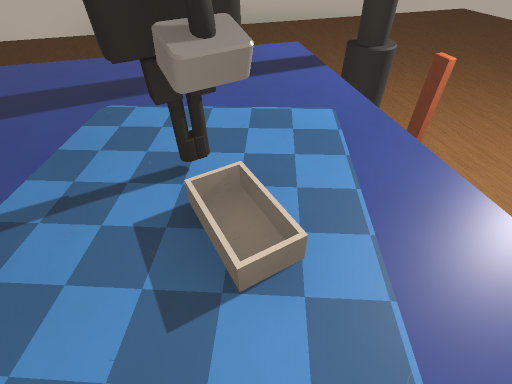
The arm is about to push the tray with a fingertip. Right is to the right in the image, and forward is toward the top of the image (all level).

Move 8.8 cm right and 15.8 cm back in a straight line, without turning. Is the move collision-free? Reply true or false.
false
